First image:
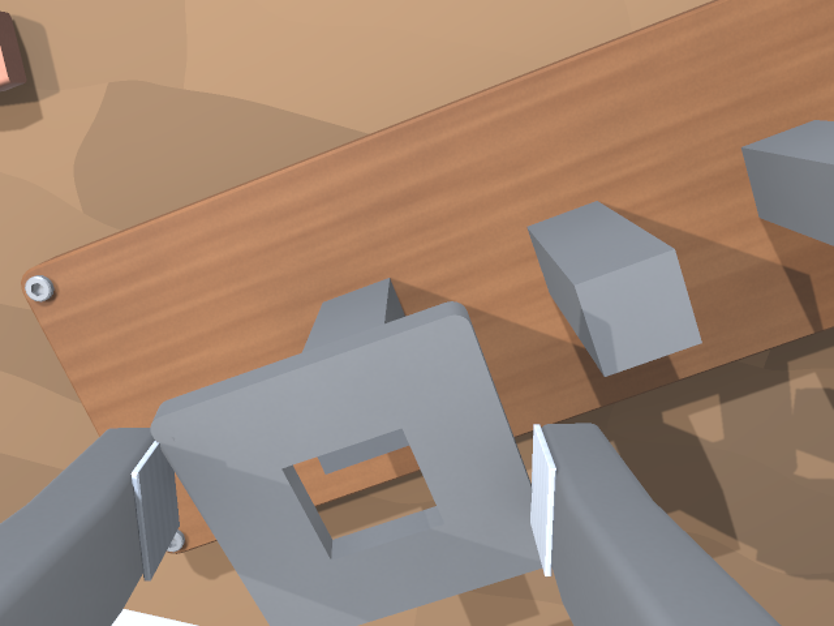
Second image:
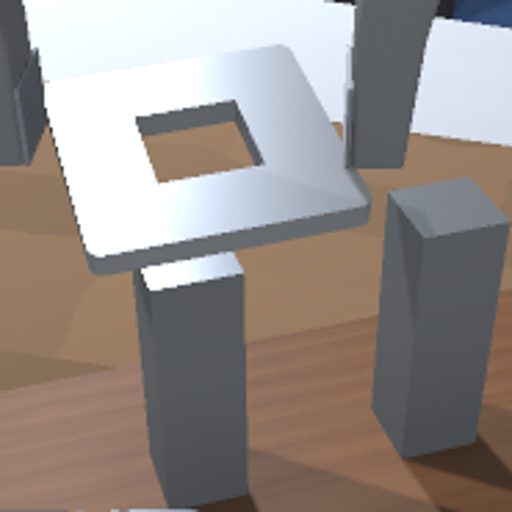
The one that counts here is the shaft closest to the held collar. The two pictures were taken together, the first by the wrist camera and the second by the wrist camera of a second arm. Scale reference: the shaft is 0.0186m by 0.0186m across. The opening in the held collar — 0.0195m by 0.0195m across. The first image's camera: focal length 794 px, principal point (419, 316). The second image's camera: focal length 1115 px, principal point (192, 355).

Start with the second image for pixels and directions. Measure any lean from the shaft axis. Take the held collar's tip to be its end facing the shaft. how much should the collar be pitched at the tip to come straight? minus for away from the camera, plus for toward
+10°
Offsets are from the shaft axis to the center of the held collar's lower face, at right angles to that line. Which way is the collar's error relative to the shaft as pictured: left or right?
Right
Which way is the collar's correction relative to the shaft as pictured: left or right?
Left
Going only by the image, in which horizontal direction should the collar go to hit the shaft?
Leftward
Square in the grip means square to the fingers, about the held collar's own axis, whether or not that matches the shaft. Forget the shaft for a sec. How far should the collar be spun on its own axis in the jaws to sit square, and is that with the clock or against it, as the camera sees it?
20 degrees with the clock
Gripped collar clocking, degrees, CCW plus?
+20°
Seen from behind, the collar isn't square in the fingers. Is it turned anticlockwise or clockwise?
anticlockwise
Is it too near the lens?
Yes
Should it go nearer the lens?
No
